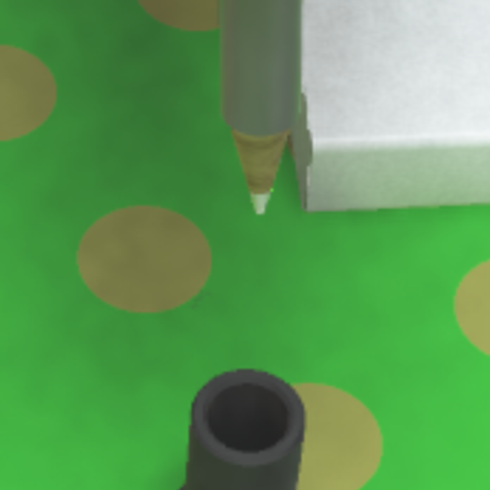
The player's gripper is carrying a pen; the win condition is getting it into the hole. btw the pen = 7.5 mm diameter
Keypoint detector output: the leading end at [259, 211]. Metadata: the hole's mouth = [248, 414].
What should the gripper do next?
Tilt the pen's back end 3.9° right and 6.0° toward the camera, pivoting on its leading end. Shift the pen 1 mm right and 1 mm toward the camera. Then guide it straight in.
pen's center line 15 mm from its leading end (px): [260, 95]
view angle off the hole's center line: 34.0°
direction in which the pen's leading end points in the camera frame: [0.02, 0.70, 0.71]
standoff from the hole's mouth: 33 mm
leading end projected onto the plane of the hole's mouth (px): [239, 406]
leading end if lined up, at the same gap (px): [269, 219]
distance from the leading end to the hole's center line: 1 mm
